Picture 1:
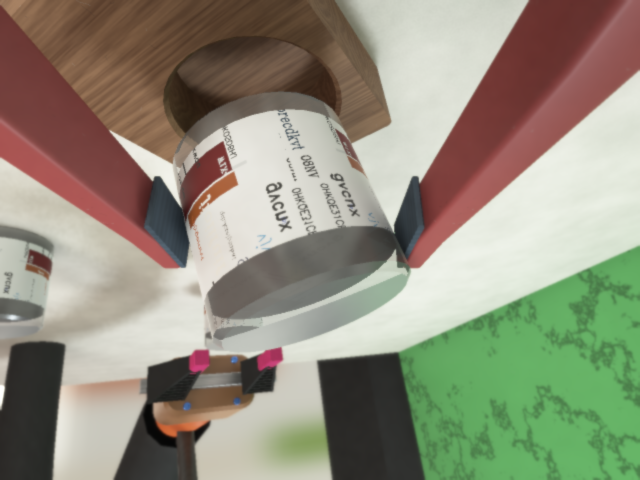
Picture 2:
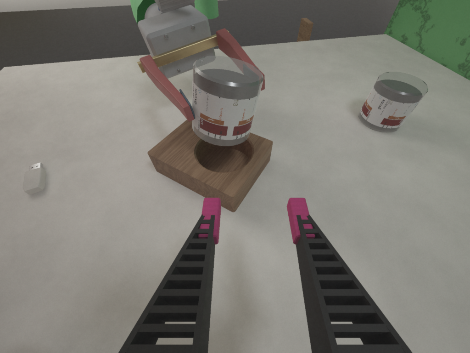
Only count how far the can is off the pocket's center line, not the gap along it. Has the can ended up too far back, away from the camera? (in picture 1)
No

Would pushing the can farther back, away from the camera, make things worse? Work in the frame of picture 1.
No

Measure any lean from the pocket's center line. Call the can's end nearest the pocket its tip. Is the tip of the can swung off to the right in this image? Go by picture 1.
No.
